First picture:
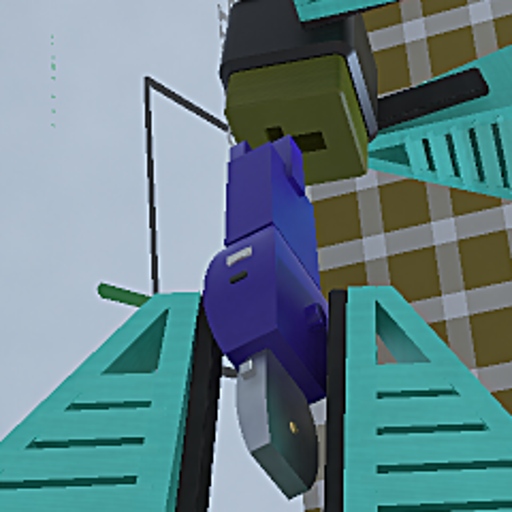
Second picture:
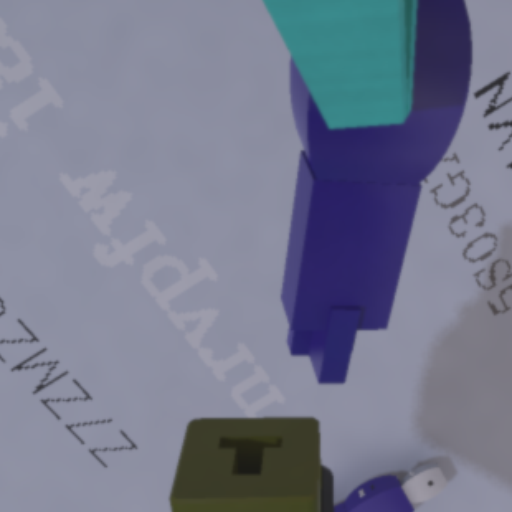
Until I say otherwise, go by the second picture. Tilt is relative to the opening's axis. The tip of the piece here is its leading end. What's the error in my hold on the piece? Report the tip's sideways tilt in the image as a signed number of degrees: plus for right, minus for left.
-9°

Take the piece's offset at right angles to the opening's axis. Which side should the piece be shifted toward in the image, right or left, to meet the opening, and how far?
Left, 8.8 mm

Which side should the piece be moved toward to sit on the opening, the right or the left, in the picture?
left

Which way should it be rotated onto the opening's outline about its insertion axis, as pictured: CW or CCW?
CW

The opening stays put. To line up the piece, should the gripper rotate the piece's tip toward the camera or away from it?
Rotate the tip 9° toward the camera.

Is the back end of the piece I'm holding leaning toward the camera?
Yes.

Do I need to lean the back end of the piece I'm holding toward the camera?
No.
